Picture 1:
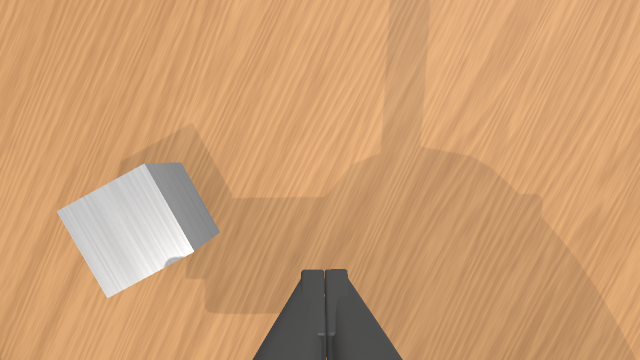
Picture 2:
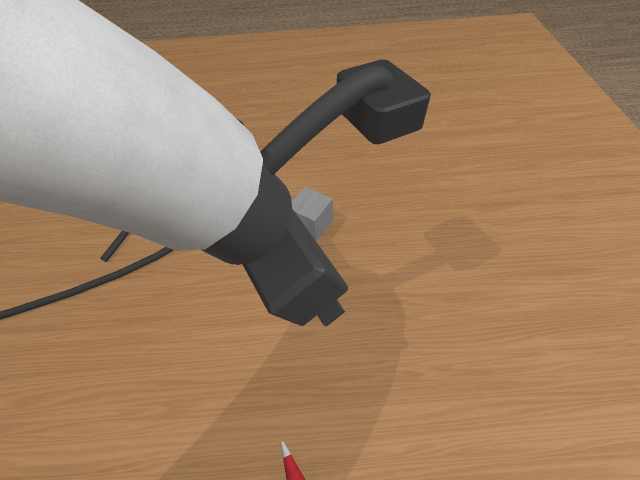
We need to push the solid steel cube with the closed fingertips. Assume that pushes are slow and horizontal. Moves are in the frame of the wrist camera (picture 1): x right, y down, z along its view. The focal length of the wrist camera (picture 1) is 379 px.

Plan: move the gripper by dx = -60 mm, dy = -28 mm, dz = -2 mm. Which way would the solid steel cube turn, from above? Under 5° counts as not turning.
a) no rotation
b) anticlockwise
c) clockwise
b

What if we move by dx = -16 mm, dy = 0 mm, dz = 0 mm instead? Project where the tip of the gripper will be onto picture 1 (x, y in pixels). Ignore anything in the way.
[279, 287]

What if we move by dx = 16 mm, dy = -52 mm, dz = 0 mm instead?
[369, 139]

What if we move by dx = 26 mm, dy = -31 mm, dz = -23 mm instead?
[415, 203]

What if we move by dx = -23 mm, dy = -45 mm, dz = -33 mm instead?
[239, 152]
